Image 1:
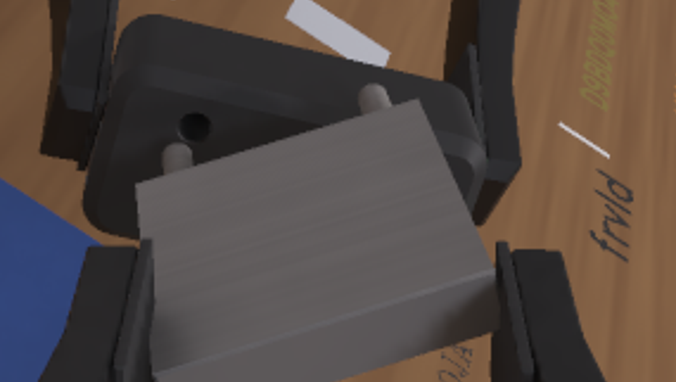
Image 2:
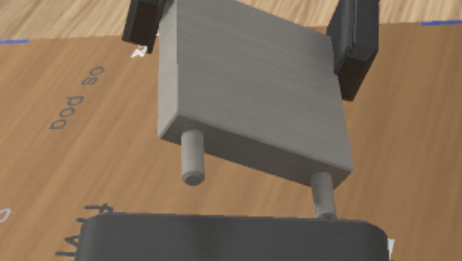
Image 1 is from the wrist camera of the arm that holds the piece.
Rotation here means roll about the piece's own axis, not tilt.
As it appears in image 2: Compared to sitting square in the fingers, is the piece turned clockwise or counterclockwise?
clockwise
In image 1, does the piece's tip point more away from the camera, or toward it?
away
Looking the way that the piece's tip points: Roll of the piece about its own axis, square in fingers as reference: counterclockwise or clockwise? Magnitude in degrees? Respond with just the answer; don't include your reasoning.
counterclockwise, 14 deg
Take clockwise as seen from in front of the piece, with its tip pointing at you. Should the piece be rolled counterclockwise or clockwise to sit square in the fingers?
counterclockwise
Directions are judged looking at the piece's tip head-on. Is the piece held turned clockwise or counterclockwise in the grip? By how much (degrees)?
clockwise, 14 deg
